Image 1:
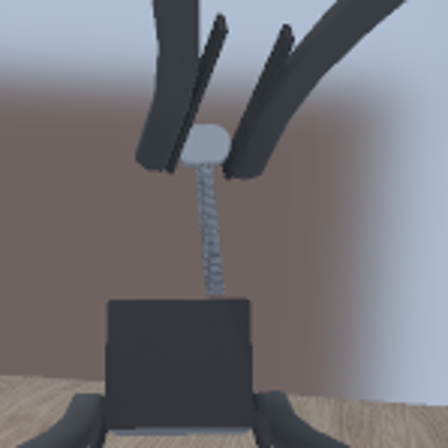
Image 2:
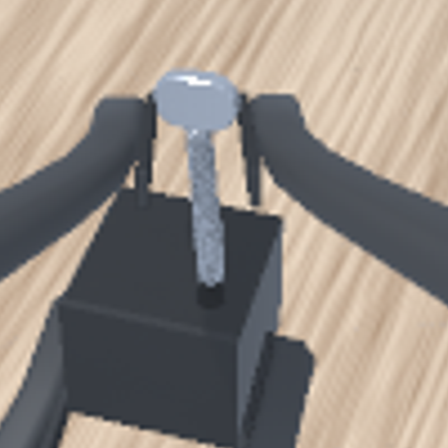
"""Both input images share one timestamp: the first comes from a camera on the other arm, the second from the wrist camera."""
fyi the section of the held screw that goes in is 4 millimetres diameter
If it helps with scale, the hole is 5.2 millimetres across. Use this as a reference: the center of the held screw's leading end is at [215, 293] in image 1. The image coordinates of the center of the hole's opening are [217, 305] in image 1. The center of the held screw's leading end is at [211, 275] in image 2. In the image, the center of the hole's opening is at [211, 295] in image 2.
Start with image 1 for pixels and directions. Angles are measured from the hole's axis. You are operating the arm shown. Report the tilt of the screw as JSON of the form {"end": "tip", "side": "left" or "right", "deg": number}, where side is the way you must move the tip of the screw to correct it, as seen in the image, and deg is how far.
{"end": "tip", "side": "left", "deg": 4}
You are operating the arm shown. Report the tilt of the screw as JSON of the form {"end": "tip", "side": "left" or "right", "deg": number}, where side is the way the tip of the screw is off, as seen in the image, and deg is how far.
{"end": "tip", "side": "right", "deg": 4}
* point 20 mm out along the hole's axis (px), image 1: [215, 208]
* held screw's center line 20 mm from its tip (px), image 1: [206, 199]
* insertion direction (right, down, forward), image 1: [0.01, 0.99, -0.17]
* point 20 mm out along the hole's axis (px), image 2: [210, 194]
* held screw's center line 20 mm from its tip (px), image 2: [202, 169]
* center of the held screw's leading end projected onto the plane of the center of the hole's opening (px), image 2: [211, 288]
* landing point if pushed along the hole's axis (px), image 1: [215, 306]
